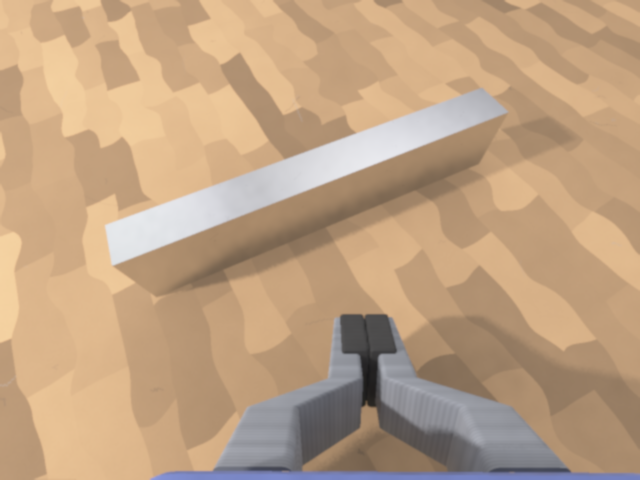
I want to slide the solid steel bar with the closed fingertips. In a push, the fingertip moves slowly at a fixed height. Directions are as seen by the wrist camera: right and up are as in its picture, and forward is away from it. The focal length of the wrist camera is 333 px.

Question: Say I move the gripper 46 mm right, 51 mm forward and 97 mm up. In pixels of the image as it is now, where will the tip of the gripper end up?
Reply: [449, 96]

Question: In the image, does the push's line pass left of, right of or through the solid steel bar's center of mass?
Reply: Right of it

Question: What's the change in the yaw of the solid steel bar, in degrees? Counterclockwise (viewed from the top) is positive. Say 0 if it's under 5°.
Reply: 19
